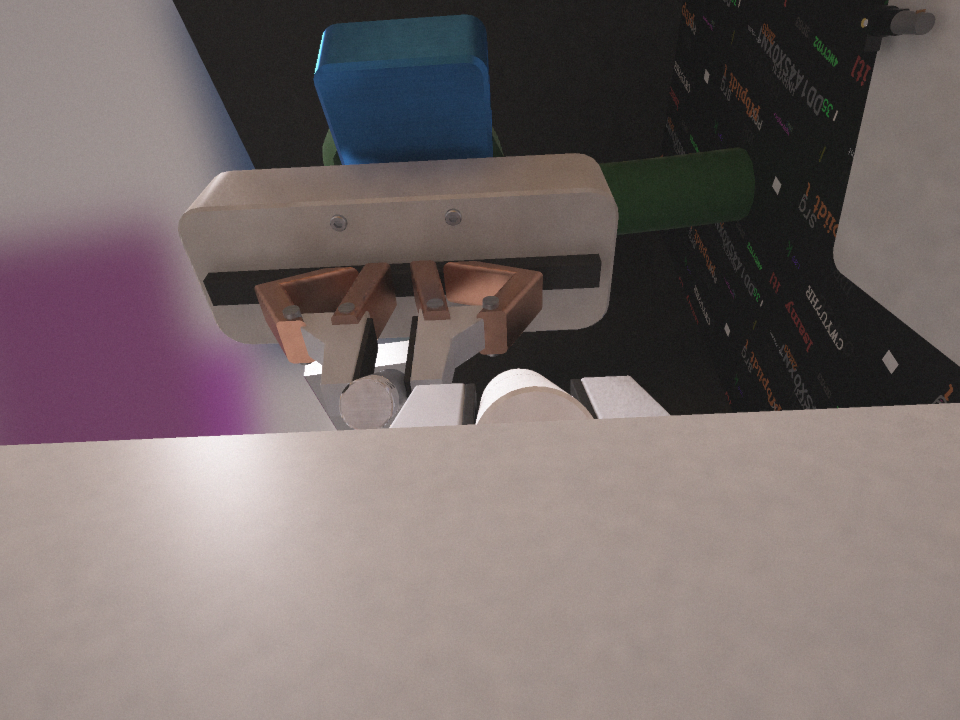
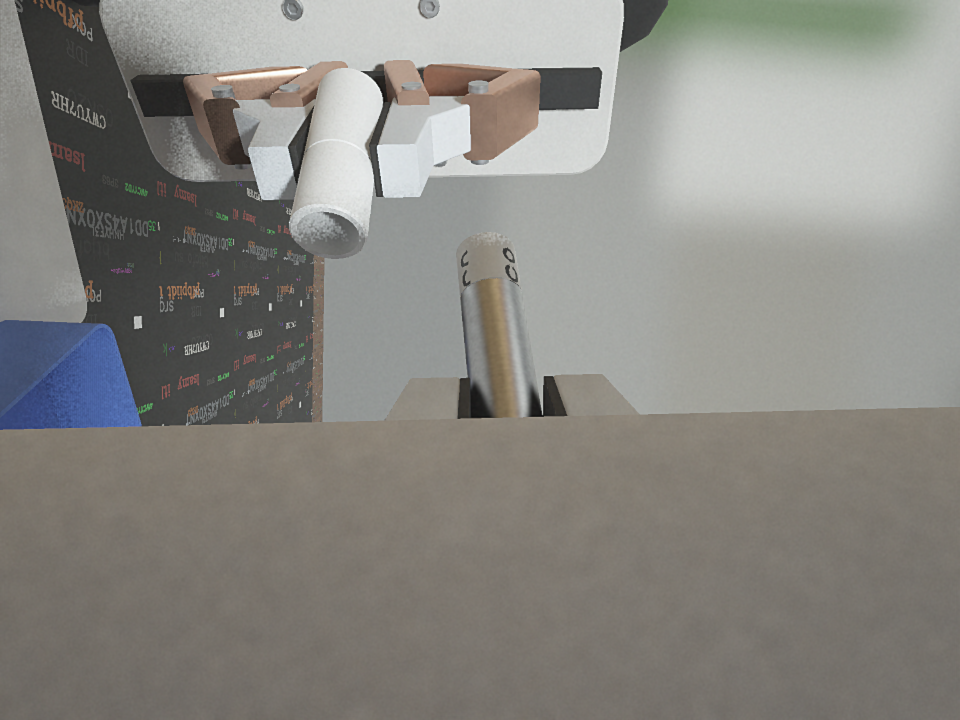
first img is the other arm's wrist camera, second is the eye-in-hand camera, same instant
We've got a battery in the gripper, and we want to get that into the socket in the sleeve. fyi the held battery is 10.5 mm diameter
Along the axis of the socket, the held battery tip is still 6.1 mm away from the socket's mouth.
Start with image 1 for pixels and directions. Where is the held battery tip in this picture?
(366, 405)
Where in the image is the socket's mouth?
(519, 407)
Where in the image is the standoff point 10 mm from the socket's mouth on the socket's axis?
(517, 402)
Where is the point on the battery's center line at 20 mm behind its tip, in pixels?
(379, 396)
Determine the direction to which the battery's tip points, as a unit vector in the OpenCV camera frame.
[0.06, 0.03, -1.00]
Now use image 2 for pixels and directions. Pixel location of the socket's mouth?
(328, 234)
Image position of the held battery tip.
(485, 251)
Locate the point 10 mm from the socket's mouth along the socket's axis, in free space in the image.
(321, 276)
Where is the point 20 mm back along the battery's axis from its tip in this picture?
(497, 345)
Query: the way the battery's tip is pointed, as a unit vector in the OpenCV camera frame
[-0.10, -0.84, 0.53]
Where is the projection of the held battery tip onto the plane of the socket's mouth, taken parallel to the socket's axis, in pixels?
(484, 226)
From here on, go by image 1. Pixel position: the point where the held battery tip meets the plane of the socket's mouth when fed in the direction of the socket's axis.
(358, 409)
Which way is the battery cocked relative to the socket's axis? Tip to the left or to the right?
Right
